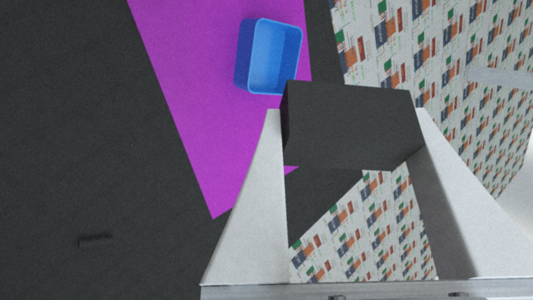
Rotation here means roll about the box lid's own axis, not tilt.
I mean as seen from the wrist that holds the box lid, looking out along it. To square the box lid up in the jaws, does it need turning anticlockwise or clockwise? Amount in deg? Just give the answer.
6 degrees anticlockwise
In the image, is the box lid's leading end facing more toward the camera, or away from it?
Away
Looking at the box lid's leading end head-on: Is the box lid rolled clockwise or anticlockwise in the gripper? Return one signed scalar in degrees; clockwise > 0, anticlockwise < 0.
-6
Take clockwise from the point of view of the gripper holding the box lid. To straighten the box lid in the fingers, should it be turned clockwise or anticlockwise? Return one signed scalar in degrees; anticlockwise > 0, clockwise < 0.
6
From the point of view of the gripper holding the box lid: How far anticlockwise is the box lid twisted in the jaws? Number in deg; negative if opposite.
-6
